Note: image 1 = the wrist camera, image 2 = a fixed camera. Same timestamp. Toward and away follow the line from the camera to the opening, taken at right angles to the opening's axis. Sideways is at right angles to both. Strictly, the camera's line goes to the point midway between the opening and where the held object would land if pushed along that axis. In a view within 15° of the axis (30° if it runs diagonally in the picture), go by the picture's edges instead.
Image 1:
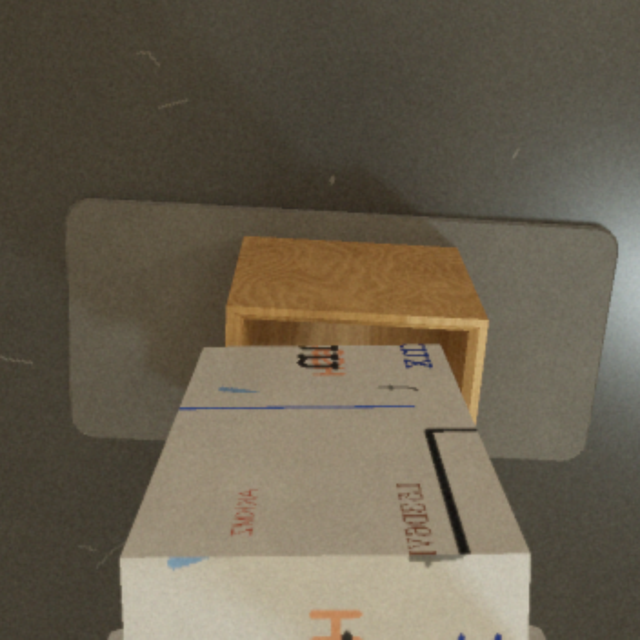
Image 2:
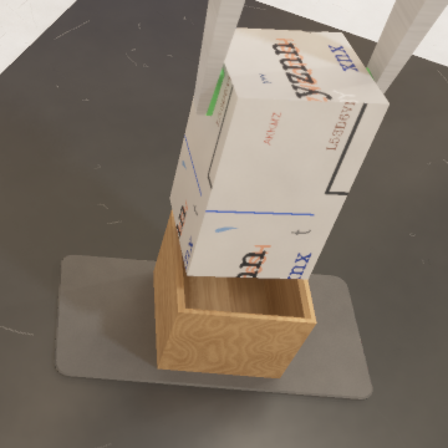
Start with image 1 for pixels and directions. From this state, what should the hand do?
Tilt the grasped workpiece's tail end 8° away from the camera, pivoting on its tip. Turn it 4° clockwise, as seen from its tail end. Shift the grasped workpiece 6.2 mm right and 2.6 mm away from the camera. Then guide it straight in.
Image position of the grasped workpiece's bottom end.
(323, 457)
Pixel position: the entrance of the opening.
(348, 428)
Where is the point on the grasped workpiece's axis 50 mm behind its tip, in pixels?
(324, 590)
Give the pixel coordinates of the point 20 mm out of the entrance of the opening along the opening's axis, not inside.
(351, 477)
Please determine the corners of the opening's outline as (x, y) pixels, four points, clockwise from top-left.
(242, 322), (470, 334), (447, 527), (235, 516)
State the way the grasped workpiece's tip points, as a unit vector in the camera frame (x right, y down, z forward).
[0.00, -0.16, 0.99]
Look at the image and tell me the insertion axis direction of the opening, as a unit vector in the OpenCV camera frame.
[0.00, -0.29, 0.96]
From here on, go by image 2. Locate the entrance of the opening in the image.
(240, 263)
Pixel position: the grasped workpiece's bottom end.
(235, 236)
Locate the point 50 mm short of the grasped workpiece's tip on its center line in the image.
(267, 140)
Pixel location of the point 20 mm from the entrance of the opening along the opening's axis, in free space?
(253, 234)
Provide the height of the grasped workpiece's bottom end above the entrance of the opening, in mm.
15.8 mm
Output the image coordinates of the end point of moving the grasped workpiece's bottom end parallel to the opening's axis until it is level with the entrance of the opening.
(225, 258)
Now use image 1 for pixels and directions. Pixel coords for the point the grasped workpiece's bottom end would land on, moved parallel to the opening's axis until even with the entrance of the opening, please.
(322, 419)
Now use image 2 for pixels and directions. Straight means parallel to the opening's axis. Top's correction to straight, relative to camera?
7° toward the camera.
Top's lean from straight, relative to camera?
7° away from the camera.
